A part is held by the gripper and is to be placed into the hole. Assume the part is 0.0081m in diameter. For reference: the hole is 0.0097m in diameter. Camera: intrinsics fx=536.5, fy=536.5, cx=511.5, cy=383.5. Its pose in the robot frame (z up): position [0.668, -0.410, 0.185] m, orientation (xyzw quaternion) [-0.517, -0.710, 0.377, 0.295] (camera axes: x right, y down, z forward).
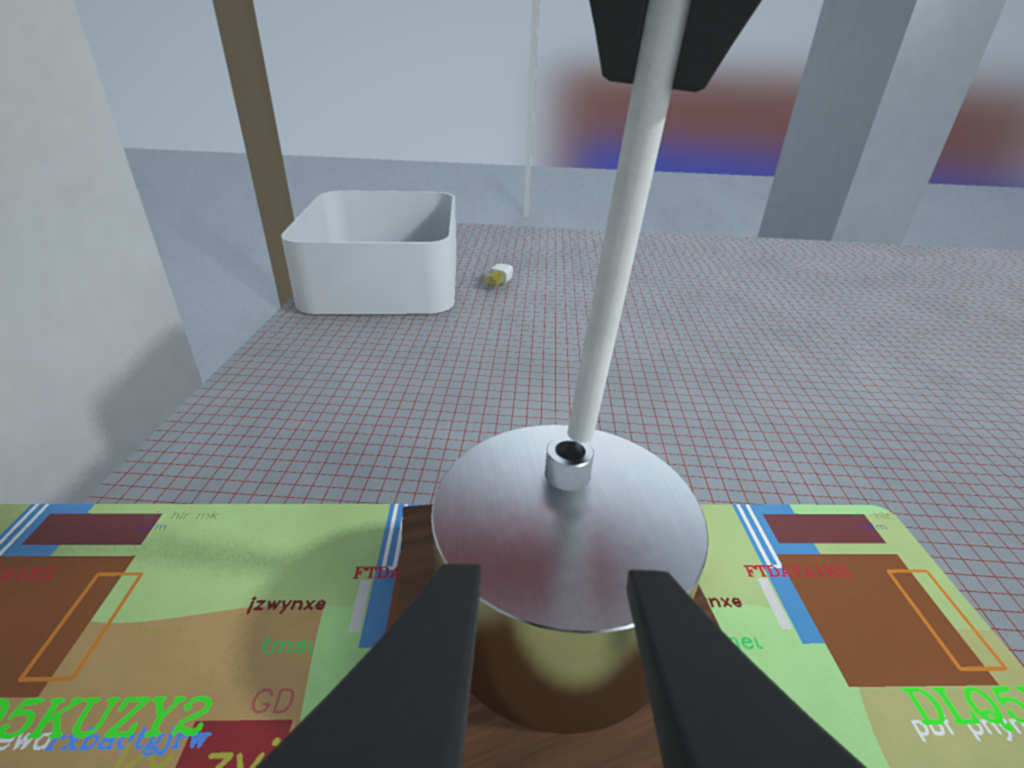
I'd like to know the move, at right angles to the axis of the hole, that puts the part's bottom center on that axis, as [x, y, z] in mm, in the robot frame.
[1.6, -2.3, 0.0]
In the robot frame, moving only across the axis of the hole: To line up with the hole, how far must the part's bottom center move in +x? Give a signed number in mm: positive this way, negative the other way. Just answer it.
+2
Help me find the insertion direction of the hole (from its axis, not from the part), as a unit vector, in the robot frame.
[0.00, 0.00, -1.00]
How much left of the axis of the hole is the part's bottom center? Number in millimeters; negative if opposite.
-2
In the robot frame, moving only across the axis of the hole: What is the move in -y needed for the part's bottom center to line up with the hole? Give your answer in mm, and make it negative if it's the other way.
+2
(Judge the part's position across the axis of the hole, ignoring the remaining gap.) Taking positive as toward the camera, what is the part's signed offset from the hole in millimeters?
-1 mm
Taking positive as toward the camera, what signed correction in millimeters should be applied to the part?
+1 mm
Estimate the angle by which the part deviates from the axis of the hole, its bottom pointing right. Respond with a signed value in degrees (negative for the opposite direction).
-4
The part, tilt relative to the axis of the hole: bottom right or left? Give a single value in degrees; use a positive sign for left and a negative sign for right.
+4
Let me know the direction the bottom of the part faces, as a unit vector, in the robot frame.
[0.00, -0.06, -1.00]
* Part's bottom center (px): (580, 434)
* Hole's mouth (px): (570, 450)
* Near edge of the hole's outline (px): (569, 460)
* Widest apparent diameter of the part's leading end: 27 px
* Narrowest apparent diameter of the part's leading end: 16 px
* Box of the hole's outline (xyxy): [554, 440, 585, 460]
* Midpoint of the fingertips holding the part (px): (652, 86)
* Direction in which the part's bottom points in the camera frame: [-0.09, 0.83, 0.56]
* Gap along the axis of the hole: 6 mm
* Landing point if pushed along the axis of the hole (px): (578, 448)
